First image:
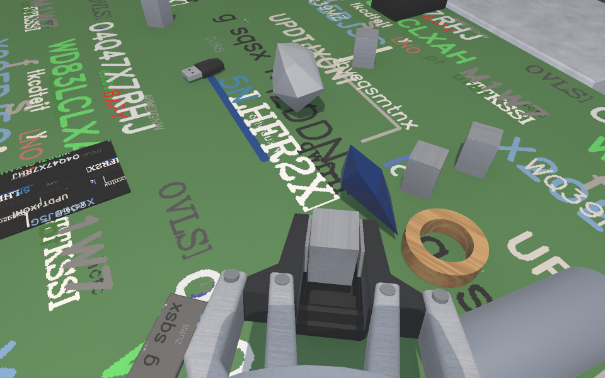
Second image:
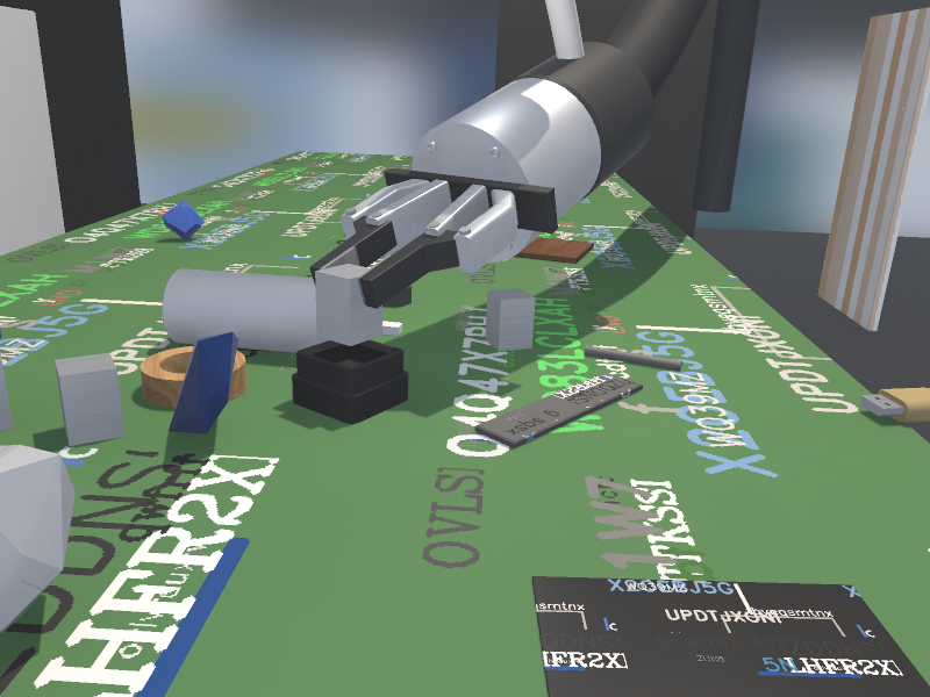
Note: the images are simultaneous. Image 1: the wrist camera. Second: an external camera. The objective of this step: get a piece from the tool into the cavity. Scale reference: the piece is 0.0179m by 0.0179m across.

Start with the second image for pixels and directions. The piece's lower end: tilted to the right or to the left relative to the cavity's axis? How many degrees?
0°
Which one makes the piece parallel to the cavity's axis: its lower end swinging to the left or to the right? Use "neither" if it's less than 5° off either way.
neither
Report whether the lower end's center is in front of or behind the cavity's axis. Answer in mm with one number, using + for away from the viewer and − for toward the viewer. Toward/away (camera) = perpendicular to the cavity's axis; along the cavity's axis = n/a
-3
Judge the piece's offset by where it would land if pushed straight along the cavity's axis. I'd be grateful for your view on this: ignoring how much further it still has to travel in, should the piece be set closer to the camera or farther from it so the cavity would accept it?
farther
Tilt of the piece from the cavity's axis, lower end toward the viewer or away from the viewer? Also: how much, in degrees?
0°
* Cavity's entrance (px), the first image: (333, 278)
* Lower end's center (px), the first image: (330, 264)
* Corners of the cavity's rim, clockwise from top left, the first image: (308, 252), (360, 257), (360, 306), (303, 300)
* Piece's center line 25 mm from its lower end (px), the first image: (334, 229)
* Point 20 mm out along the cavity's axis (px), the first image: (336, 252)
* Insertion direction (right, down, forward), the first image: [-0.01, 0.68, 0.74]
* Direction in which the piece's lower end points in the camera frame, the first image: [-0.01, 0.67, 0.74]
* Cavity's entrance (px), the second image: (350, 350)
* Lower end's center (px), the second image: (349, 335)
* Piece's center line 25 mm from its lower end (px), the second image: (349, 273)
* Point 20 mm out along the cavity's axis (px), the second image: (349, 302)
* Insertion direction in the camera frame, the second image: [-0.04, 0.94, 0.33]
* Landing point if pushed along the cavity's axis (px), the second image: (350, 353)
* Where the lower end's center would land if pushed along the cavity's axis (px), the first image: (329, 273)
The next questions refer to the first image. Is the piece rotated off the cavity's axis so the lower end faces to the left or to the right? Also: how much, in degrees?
0°
